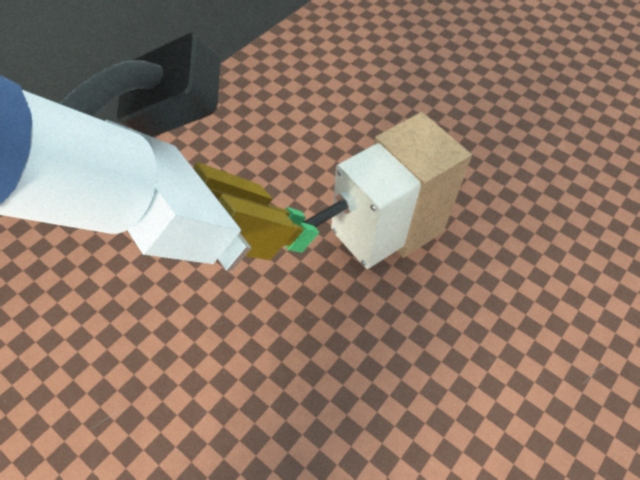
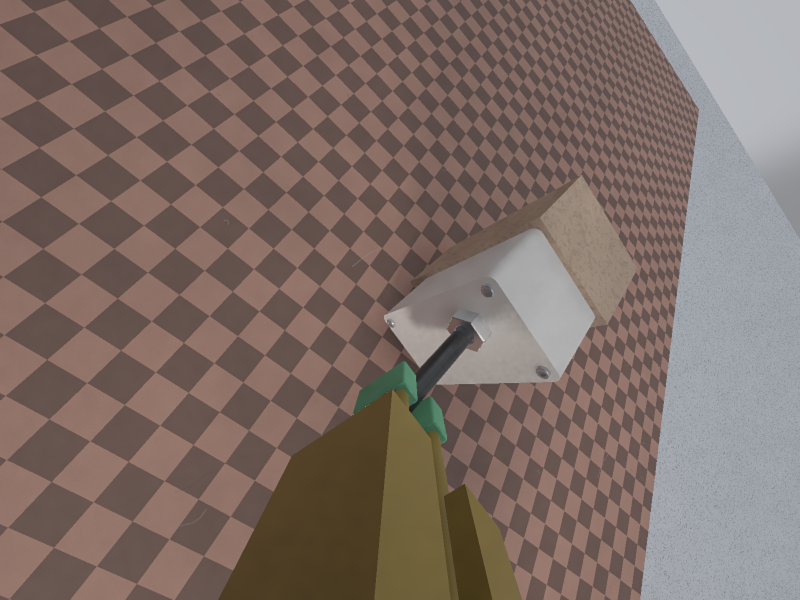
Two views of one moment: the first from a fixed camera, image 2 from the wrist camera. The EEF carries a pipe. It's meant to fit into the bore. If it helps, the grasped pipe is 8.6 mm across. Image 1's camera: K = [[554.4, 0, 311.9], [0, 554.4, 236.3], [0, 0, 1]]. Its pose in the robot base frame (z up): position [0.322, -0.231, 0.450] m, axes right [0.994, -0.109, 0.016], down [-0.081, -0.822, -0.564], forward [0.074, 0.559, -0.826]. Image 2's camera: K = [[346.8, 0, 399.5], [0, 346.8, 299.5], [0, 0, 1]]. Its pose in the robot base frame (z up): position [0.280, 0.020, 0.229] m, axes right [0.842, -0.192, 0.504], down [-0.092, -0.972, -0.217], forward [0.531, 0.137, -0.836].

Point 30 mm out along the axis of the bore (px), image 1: (310, 223)
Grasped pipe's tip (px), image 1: (340, 206)
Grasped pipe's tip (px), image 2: (460, 338)
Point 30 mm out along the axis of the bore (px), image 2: (420, 384)
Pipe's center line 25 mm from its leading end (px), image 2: (424, 380)

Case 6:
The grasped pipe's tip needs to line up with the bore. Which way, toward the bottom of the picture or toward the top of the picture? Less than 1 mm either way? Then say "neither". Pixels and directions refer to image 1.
neither
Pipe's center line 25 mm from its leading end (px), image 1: (313, 222)
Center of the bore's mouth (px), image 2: (464, 335)
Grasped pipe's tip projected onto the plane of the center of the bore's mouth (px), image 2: (463, 335)
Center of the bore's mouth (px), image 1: (342, 204)
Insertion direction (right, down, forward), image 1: [0.81, -0.47, 0.34]
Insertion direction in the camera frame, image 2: [0.64, -0.56, 0.53]
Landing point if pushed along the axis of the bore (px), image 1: (342, 205)
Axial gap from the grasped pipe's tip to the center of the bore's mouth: 2.2 mm

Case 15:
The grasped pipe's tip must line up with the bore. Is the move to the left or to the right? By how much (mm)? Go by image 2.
Right, 0.1 mm
